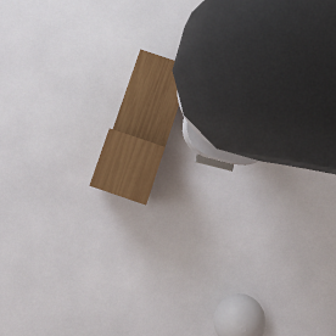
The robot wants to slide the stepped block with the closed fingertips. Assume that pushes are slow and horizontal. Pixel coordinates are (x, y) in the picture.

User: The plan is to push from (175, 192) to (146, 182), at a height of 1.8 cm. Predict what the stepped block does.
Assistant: It slides, and turns clockwise by about 10° (seen from above).
